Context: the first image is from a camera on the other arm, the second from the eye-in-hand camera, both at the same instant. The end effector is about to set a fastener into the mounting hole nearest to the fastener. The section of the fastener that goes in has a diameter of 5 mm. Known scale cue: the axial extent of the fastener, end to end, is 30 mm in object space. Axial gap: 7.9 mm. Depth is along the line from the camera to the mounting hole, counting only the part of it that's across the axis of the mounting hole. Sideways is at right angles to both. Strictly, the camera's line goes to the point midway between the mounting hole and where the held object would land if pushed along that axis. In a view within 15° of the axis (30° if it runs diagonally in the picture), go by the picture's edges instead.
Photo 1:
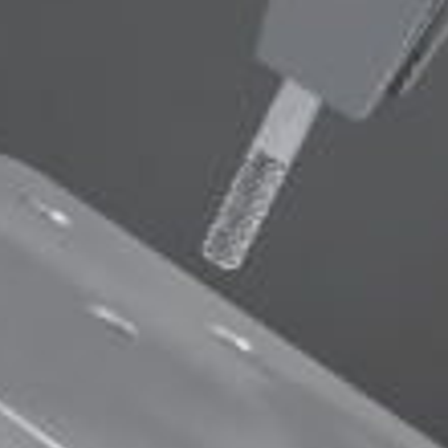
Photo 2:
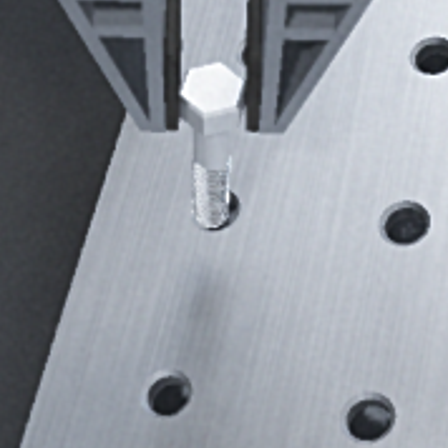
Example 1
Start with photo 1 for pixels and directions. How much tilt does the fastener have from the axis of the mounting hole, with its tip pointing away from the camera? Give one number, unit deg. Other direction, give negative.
16
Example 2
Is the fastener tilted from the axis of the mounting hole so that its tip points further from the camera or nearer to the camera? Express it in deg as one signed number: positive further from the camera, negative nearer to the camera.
16
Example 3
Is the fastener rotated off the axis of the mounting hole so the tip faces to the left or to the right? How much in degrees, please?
right, 2°
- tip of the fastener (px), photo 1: [220, 257]
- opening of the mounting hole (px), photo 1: [229, 338]
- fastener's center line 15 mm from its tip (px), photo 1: [273, 150]
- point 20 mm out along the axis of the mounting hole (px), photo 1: [312, 192]
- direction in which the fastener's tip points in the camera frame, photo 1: [-0.44, 0.74, 0.50]
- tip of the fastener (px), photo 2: [210, 214]
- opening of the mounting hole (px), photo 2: [215, 210]
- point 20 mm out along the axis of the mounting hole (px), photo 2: [177, 137]
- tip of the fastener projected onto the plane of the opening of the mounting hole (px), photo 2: [224, 240]
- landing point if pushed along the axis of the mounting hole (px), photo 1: [188, 314]
